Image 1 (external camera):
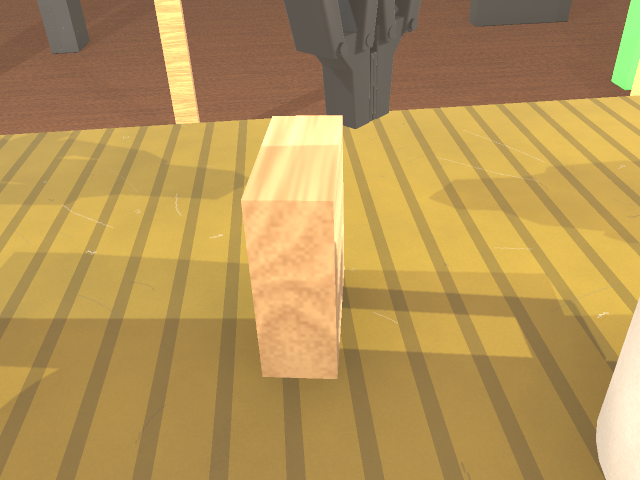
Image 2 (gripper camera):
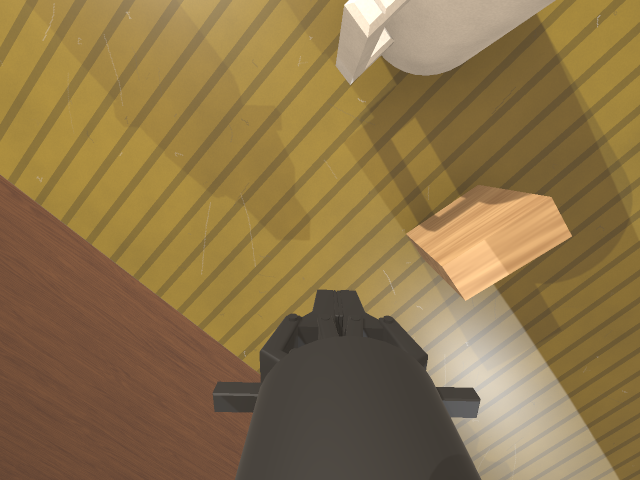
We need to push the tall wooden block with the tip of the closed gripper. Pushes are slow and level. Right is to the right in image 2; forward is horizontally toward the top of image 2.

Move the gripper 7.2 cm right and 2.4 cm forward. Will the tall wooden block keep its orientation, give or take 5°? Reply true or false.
false

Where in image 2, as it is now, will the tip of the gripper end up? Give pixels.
(464, 263)

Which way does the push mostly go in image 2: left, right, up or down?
right
